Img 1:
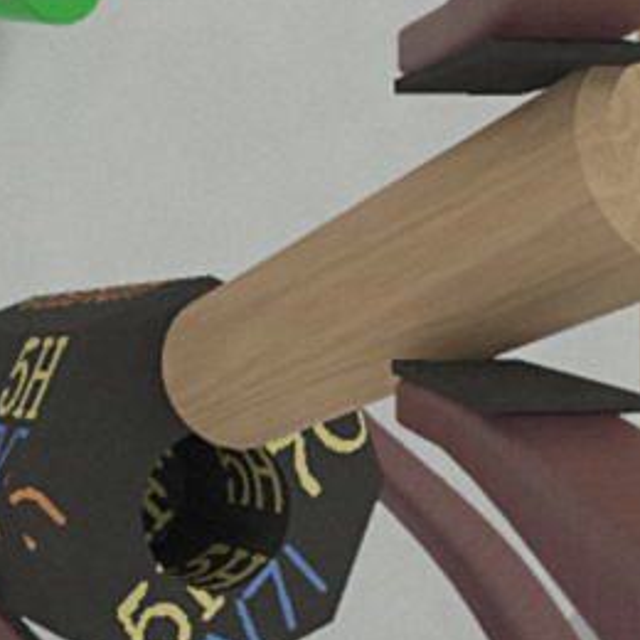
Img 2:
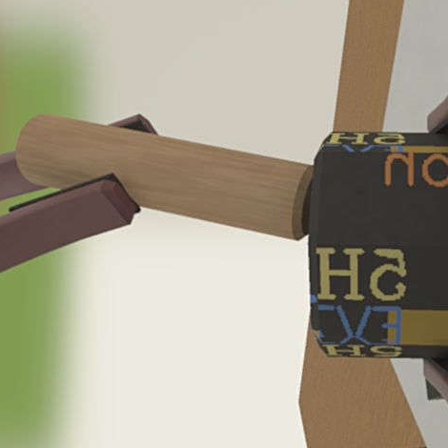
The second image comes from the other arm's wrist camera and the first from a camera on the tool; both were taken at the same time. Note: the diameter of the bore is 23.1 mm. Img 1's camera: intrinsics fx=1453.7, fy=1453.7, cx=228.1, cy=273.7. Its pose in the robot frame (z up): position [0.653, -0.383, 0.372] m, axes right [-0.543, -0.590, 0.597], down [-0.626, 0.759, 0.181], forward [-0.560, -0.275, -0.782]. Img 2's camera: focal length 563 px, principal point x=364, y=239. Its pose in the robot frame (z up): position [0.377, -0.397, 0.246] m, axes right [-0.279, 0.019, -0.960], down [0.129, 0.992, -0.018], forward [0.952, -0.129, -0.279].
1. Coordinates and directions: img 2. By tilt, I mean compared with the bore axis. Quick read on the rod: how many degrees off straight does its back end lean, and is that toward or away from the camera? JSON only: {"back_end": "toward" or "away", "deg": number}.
{"back_end": "away", "deg": 8.2}
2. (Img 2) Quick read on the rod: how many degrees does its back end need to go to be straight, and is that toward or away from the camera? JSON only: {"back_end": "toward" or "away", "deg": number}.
{"back_end": "toward", "deg": 8.2}
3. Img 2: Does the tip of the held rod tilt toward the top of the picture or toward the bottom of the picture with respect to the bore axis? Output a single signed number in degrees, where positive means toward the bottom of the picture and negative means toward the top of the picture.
+10.8
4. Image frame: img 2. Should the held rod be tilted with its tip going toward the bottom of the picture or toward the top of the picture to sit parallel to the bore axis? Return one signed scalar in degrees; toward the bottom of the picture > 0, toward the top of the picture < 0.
-10.8
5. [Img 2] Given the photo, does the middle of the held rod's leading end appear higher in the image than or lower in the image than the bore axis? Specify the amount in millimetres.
higher, 12.7 mm
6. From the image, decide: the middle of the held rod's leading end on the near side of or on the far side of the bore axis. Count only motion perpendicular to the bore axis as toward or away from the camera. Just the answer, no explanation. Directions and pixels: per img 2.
far side
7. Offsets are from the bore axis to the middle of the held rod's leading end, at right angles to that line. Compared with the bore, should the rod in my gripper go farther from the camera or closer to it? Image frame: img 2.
It should go closer to the camera.
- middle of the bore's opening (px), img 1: x=217, y=509
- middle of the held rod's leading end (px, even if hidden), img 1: x=228, y=373
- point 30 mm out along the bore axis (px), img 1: x=320, y=533
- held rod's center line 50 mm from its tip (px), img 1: x=433, y=273
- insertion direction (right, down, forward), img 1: [-0.42, 0.05, 0.90]
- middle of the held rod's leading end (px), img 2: x=312, y=204
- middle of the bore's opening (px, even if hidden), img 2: x=320, y=251
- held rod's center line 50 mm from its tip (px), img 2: x=152, y=171
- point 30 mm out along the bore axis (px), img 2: x=204, y=249
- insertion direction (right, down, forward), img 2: [1.00, 0.02, -0.03]
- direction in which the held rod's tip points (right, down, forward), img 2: [0.96, 0.21, -0.17]
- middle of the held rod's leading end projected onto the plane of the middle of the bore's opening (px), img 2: x=326, y=204
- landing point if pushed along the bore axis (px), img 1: x=216, y=372
